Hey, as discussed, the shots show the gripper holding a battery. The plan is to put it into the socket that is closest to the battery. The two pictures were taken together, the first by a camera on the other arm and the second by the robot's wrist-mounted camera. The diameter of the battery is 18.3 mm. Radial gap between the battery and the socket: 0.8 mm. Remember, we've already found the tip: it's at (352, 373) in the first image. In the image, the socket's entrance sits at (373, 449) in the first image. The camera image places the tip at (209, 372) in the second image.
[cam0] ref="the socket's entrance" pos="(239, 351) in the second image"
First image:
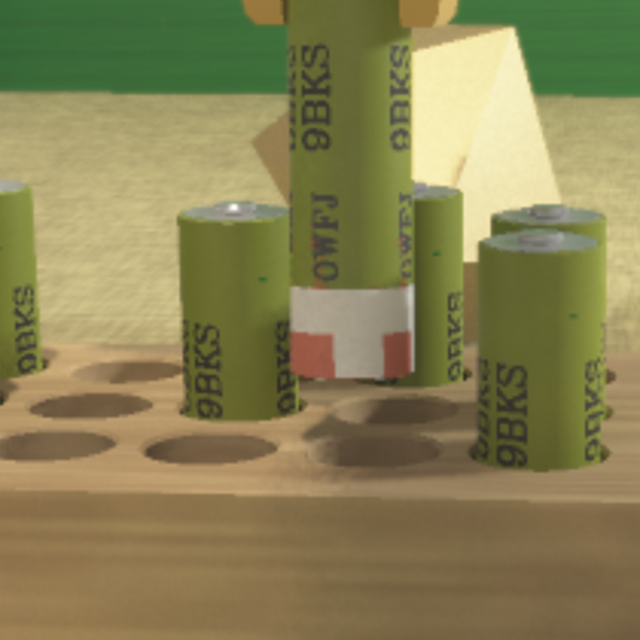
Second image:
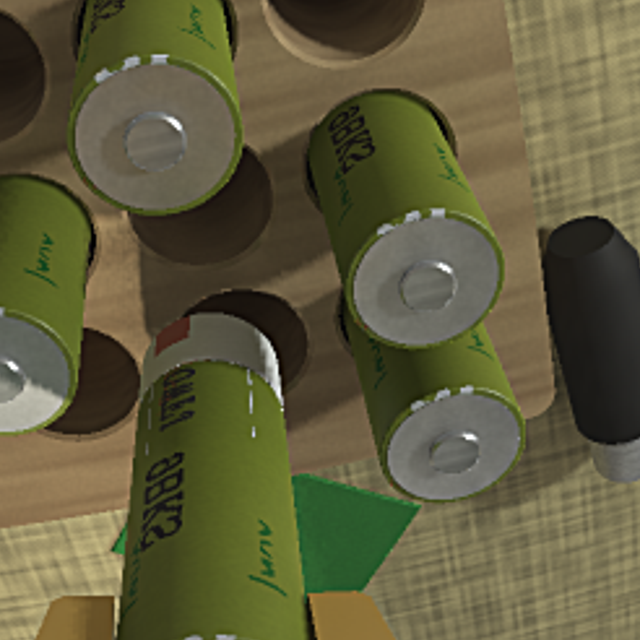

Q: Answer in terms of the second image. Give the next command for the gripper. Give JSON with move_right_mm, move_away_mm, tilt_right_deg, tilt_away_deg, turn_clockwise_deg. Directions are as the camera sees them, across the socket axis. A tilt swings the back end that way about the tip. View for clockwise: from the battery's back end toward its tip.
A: {"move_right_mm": 4.3, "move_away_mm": 4.1, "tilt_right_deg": 1, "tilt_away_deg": 7, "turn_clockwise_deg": 0}
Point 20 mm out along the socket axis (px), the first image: (371, 317)
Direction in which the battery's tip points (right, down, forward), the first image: [0.00, 0.99, 0.14]
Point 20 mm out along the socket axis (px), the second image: (248, 436)
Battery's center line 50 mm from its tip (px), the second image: (212, 608)
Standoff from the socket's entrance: 10.4 mm
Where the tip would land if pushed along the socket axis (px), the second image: (206, 330)
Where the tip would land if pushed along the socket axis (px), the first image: (353, 440)
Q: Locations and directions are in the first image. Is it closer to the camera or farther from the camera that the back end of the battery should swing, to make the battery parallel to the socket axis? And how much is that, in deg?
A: Closer, 6.7°
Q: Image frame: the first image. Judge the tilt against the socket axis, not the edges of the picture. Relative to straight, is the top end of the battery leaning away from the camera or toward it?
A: It leans 6.7 degrees away from the camera.
